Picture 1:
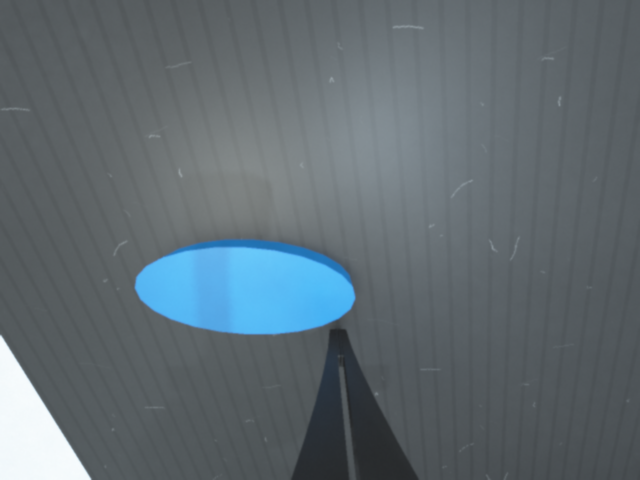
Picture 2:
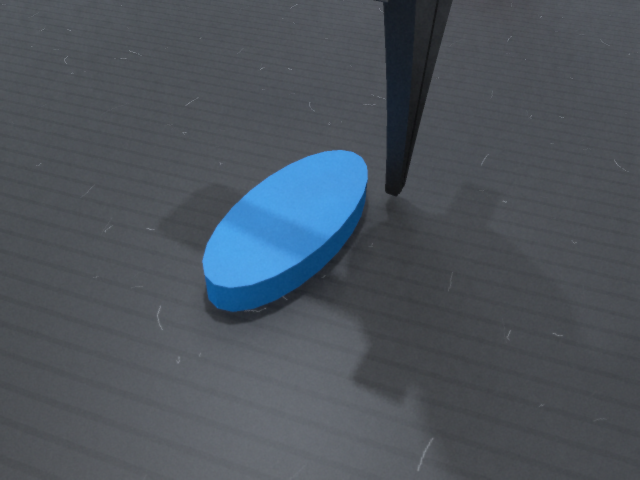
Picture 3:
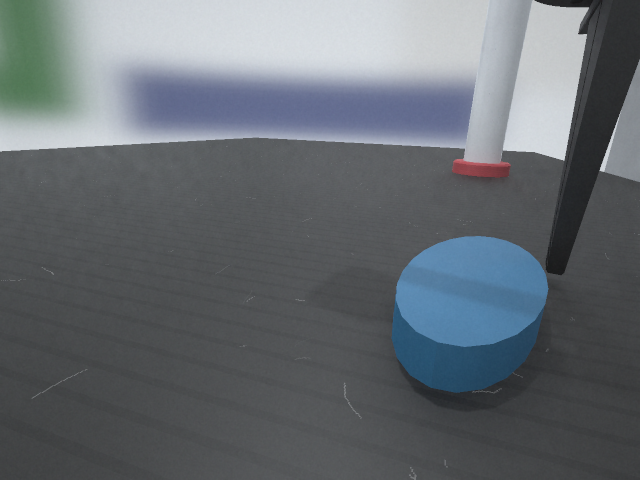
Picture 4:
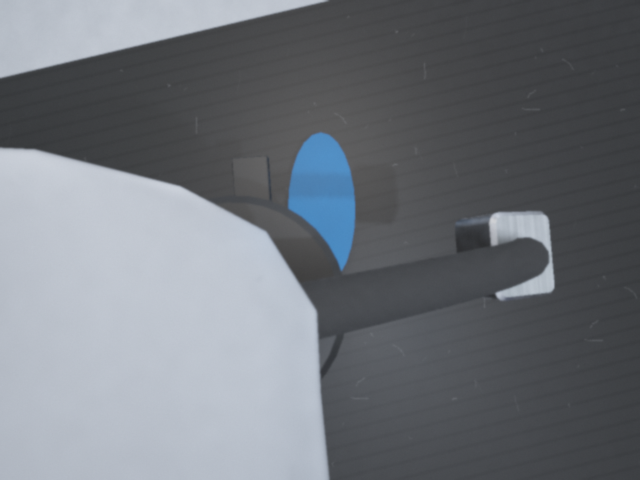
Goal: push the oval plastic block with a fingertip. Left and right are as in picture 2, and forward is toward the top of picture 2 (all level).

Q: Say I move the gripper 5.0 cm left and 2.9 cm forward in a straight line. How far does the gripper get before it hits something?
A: About 1.2 cm
